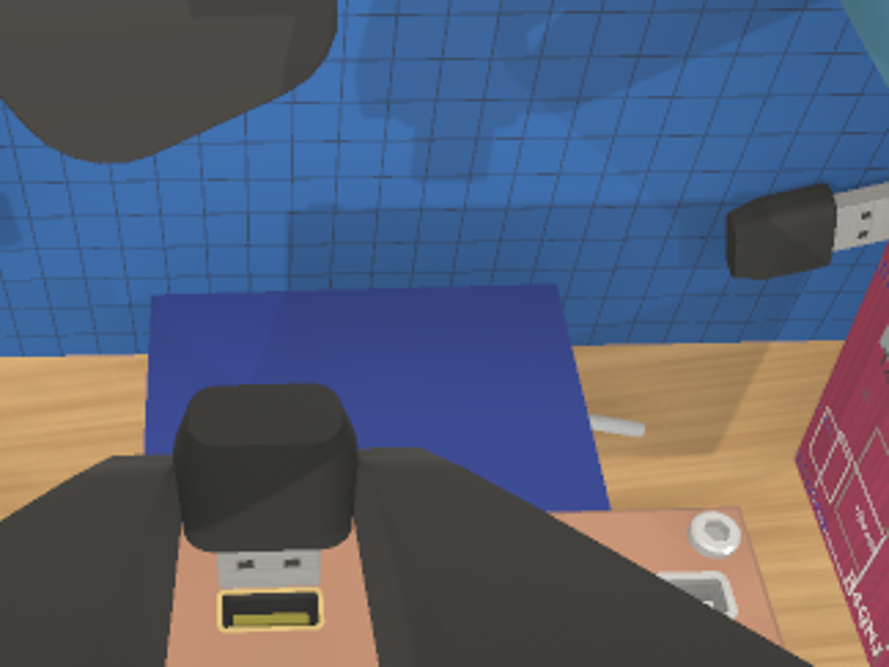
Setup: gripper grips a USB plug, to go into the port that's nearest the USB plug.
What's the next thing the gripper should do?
It's lined up and straight, so slide it straight in.
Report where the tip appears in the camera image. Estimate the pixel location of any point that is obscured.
(269,571)
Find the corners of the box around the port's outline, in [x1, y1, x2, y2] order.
[221, 591, 319, 628]
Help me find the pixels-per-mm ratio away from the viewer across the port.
7.0
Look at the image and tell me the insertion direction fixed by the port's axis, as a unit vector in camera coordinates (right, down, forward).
[0.00, 0.58, 0.81]
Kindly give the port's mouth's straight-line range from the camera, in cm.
14.5 cm
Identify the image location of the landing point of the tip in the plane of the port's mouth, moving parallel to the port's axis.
(270,610)
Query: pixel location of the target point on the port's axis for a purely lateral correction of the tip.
(269,571)
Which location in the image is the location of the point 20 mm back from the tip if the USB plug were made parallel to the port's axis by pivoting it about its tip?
(266,476)
